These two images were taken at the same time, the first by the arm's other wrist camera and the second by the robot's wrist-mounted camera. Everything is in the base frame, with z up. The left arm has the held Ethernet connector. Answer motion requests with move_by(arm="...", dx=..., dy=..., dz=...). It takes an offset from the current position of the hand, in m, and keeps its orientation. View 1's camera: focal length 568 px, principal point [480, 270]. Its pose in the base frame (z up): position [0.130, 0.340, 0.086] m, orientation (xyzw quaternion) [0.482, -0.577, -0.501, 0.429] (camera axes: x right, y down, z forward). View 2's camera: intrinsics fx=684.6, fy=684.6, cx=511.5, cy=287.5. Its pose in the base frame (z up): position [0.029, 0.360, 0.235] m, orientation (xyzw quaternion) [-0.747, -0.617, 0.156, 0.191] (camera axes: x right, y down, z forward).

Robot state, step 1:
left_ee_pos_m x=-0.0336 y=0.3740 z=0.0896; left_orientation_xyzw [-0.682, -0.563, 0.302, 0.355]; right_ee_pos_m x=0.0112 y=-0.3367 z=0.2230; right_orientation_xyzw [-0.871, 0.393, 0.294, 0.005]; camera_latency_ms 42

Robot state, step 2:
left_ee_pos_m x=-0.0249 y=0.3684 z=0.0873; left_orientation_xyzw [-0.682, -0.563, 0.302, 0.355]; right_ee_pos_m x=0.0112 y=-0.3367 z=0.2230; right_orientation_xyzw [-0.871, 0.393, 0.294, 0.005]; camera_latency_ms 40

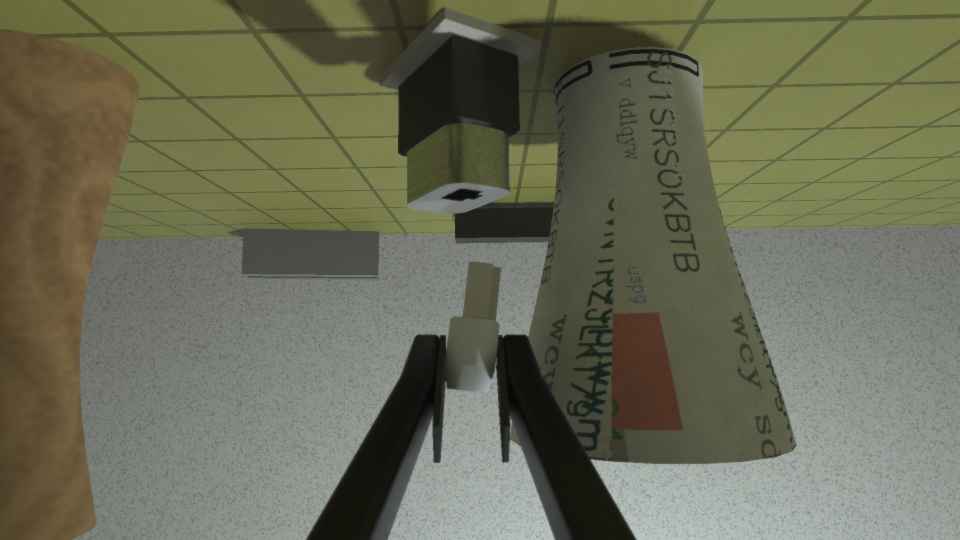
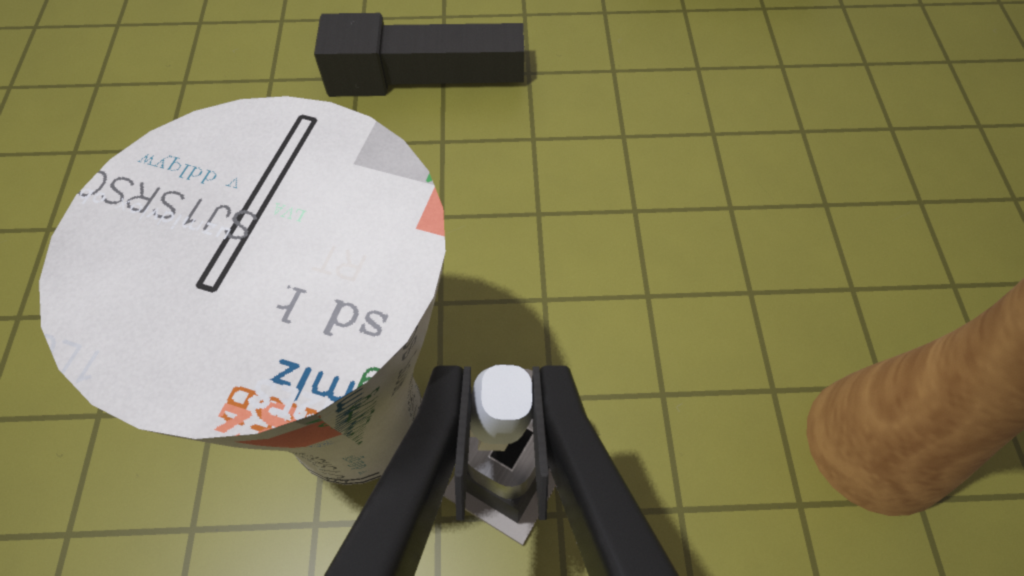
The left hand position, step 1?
x=-0.0336 y=0.3740 z=0.0896
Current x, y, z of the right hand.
x=0.0112 y=-0.3367 z=0.2230
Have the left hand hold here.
move_by(arm="left", dx=0.0000, dy=0.0000, dz=0.0000)
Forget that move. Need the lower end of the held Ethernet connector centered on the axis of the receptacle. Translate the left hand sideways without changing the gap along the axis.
move_by(arm="left", dx=-0.0006, dy=0.0055, dz=0.0000)
